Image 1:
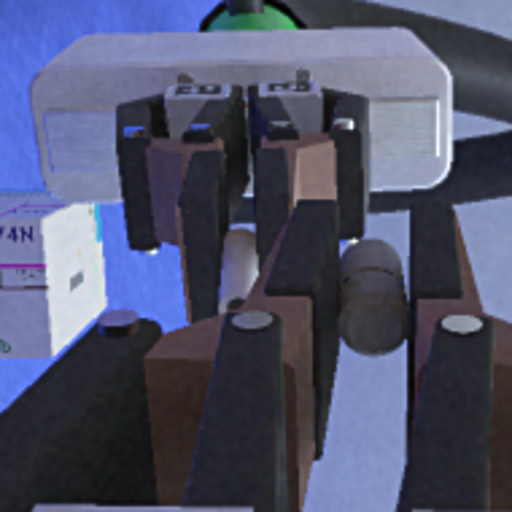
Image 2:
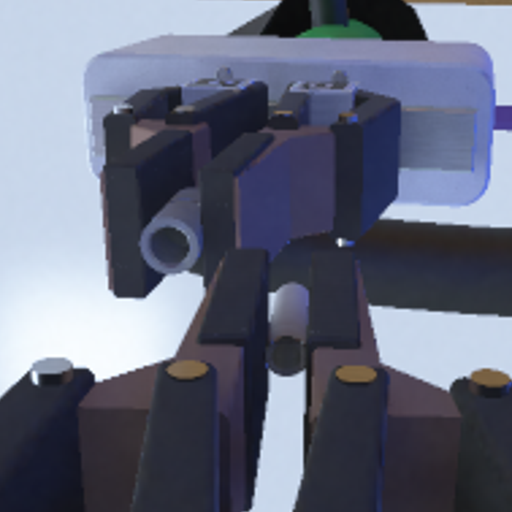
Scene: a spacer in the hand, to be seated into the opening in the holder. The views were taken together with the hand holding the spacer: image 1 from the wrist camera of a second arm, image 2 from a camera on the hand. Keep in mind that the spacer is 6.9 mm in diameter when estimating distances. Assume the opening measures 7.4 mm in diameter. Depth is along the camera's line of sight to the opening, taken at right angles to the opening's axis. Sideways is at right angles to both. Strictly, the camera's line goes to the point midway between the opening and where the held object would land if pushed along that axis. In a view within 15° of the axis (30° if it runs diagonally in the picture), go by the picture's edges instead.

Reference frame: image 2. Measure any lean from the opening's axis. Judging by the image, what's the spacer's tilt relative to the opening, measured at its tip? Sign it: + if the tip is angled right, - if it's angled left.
-2°
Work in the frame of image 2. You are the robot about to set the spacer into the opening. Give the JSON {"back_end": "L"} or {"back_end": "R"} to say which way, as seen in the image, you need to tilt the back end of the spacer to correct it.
{"back_end": "L"}
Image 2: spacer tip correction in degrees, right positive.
2
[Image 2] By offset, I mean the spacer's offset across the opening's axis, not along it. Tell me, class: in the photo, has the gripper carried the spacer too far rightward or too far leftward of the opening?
It has carried it too far rightward.
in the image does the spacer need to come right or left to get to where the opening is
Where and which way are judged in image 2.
left
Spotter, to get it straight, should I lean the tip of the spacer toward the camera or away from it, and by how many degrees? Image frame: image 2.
Toward the camera, 5°
